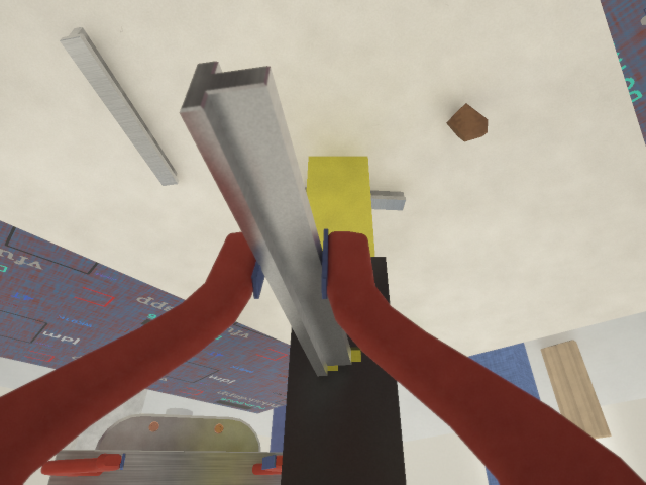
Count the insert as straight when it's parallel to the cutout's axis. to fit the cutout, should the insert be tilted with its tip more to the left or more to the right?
left

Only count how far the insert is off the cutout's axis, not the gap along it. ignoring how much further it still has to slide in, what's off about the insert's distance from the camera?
it's too close

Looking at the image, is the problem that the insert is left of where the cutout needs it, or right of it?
It's left of it.

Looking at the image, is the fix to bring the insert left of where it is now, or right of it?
The fix is to bring it right.

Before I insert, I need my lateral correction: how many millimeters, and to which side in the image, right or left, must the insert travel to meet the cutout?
2.7 mm, right
